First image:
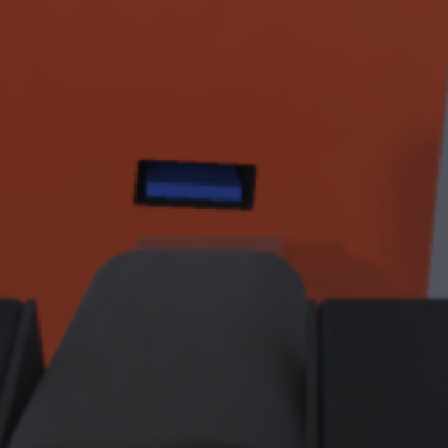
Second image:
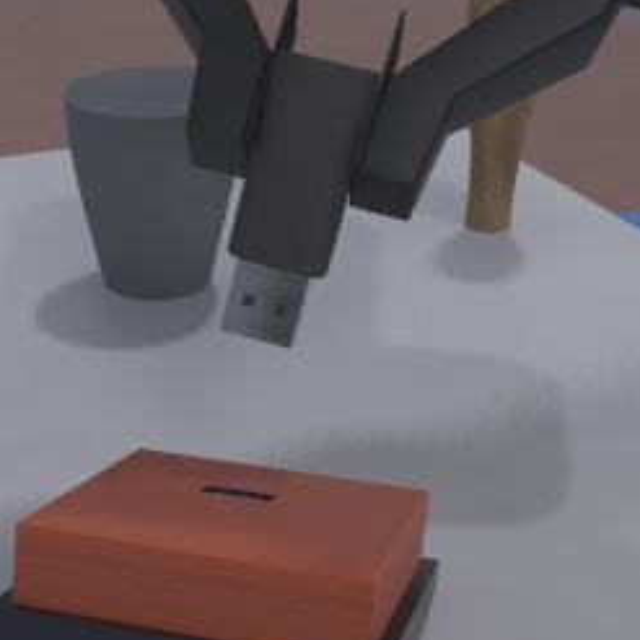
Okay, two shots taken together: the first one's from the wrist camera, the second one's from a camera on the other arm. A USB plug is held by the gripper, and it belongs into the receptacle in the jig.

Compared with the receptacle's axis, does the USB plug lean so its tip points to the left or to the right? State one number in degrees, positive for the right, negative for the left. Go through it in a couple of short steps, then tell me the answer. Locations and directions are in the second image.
Tip at [257, 337]
30 mm back along its center line: [305, 151]
If it were straight, that would be at [276, 146]
The difference has a component of 29.9 px to the right
At about 6.42 px/mm, that's 29.9 / 6.42 = 4.7 mm
Its tail end leans asin(4.7 / 30) = 9° that way, so its tip points to the left
Answer: -9
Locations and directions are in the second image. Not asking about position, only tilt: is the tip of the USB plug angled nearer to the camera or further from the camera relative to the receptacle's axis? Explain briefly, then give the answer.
If it were straight, the USB plug would be seen about 82° from end-on
It's seen about 80° from end-on
Its tail end leans 82 - 80 = 2° nearer to the camera, so its tip points further from the camera
Answer: Further
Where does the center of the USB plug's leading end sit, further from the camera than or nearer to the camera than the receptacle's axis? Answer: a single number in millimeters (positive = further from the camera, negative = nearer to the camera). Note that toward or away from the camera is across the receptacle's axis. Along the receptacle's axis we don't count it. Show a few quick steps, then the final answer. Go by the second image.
The second image: tip at [257, 337], receptacle at [238, 493]
The first image: tip at [210, 261], receptacle at [195, 185]
Let g be the gap along the axis, d the offset away from the second image's camera, and s the offset to the right in the second image
s ≈ 0.5 mm
In the second image it looks 25.6 mm out along the axis: 0.97 g + 0.25 d = 25.6
In the first image it looks 6.3 mm out along the axis: 0.28 g + 0.95 d - 0.1 s = 6.3
Solving: g = 26.7 mm, d = -1.2 mm
Answer: -1.2
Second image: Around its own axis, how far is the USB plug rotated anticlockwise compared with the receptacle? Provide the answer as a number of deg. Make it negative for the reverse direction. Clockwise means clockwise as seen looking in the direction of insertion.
5
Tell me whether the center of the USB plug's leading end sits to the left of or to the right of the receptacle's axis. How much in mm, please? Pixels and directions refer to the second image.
0.5 mm right
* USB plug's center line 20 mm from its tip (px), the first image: [187, 354]
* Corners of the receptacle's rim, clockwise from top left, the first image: [137, 158], [257, 164], [253, 211], [132, 205]
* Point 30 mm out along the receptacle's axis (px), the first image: [222, 287]
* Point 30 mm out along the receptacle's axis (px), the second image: [256, 315]
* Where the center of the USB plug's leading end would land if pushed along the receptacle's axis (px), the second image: [241, 495]
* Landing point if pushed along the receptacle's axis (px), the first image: [189, 174]
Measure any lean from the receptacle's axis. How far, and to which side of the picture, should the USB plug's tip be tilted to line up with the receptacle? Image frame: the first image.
9° to the left
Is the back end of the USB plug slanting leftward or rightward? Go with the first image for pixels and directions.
It slants leftward.
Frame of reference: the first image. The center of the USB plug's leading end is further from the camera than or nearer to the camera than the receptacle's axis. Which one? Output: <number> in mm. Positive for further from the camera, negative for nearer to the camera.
-1.2
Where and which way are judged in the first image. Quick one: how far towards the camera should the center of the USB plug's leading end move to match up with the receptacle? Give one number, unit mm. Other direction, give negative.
-1.2
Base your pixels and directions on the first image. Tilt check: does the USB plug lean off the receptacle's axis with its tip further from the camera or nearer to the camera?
Further
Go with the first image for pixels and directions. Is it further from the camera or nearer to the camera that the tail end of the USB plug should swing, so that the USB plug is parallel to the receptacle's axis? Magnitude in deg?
3° further
